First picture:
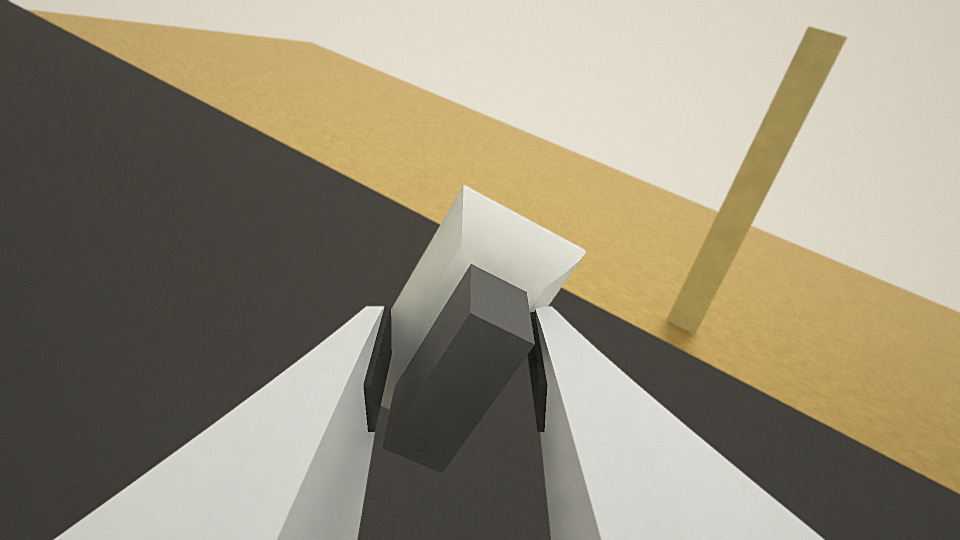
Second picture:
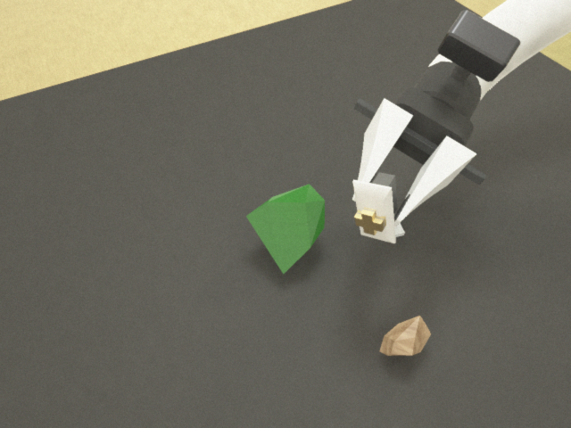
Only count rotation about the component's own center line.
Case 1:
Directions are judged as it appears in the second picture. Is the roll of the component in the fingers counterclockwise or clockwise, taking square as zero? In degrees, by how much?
counterclockwise, 29.5 degrees
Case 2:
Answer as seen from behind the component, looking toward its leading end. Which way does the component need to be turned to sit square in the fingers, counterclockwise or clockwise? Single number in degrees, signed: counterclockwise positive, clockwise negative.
+29.5
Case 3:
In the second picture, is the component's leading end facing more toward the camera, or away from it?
toward
